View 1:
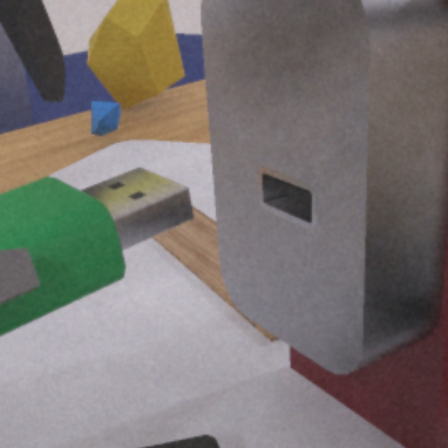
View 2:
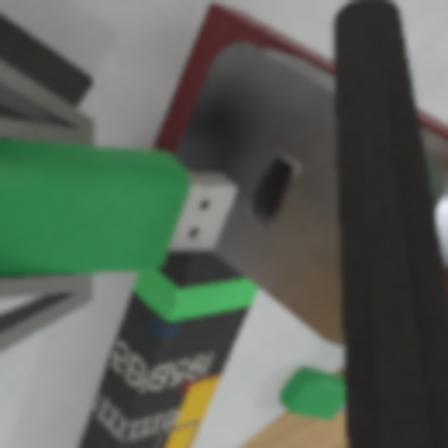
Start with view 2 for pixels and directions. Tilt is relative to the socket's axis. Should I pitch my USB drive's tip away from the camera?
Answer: Yes.
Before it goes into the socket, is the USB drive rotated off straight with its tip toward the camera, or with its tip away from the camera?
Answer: It's rotated with its tip toward the camera.
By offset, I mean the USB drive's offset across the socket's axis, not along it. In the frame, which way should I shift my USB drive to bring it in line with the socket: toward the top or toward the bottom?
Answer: top
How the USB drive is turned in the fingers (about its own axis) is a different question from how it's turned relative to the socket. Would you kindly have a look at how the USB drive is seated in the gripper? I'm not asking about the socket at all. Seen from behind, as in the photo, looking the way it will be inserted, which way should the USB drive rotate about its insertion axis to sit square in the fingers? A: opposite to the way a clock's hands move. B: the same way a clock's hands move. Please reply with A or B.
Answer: A
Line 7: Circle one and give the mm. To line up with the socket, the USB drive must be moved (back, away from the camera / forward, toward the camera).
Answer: Back, away from the camera, 4.7 mm
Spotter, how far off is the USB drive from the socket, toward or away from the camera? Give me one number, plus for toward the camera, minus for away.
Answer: +4.7 mm
